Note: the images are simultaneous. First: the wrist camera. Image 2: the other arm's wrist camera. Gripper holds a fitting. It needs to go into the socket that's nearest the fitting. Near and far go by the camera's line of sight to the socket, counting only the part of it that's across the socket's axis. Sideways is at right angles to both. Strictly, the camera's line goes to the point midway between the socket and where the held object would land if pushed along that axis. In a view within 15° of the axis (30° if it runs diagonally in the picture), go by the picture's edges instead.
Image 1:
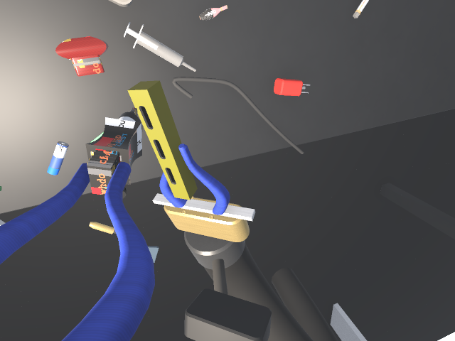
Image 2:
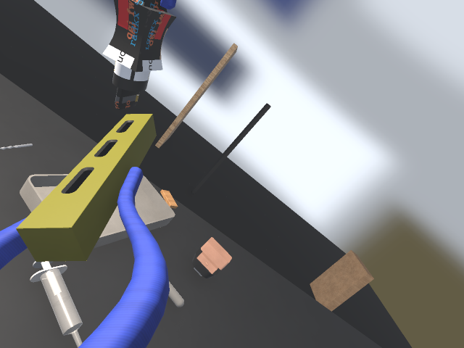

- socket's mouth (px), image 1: (146, 118)
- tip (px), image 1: (135, 117)
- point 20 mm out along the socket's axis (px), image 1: (129, 132)
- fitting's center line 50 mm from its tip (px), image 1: (113, 159)
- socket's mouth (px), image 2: (125, 126)
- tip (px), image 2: (125, 106)
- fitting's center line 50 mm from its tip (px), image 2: (143, 17)
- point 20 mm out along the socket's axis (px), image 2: (117, 92)
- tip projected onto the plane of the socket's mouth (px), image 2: (129, 122)
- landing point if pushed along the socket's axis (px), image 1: (143, 110)

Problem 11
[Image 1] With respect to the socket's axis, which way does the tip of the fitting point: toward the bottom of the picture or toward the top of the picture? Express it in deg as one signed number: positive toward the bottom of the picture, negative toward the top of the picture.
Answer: -11

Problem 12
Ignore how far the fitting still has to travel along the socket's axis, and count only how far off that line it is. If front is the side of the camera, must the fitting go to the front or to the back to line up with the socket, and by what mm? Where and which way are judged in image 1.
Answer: To the back, 3.2 mm.

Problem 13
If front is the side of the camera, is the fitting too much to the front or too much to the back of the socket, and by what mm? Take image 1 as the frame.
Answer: Too much to the front, 3.2 mm.

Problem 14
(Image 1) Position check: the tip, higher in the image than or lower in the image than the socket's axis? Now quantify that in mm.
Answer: higher, 5.0 mm

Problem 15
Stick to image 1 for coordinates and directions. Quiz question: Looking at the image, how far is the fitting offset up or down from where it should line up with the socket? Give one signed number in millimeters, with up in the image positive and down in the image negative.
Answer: +5.0 mm

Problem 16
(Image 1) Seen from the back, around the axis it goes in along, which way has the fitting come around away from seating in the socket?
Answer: Clockwise

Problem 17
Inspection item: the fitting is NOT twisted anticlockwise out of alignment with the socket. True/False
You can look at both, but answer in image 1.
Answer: True

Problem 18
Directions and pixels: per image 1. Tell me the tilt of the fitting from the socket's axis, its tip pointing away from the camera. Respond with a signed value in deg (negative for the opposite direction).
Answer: 20

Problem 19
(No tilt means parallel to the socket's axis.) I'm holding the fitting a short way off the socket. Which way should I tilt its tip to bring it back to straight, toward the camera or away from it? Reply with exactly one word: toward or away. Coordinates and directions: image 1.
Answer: toward

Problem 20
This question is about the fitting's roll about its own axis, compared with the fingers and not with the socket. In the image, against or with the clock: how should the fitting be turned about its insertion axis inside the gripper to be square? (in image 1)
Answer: against the clock

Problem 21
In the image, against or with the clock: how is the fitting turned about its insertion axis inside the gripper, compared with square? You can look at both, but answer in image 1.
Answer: with the clock

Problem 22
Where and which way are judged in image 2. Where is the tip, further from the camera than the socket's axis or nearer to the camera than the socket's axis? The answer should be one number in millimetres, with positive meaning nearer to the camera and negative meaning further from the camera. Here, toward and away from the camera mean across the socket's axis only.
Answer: -5.4

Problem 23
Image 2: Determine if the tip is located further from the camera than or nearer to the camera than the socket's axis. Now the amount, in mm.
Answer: further, 5.4 mm
